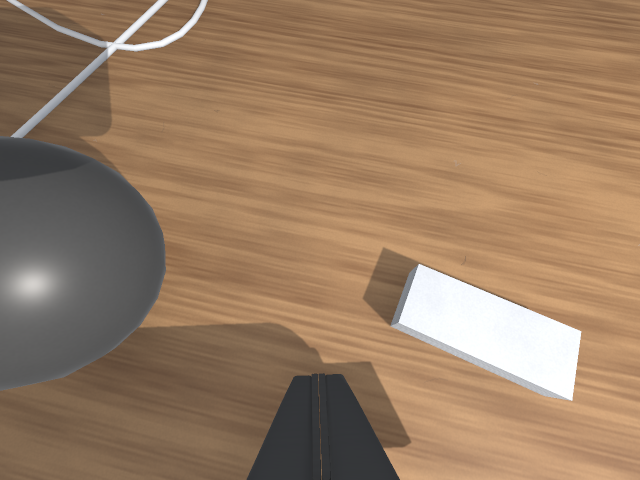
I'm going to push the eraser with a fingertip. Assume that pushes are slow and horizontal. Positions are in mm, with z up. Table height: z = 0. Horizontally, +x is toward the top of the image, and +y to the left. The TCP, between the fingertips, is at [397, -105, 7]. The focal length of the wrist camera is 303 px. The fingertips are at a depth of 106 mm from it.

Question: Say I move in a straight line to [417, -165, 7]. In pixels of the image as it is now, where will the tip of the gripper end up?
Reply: [477, 323]

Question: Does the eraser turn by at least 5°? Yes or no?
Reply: Yes

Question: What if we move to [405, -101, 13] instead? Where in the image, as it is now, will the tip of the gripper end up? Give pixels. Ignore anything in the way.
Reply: [307, 359]

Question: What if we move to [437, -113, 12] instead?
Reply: [338, 268]
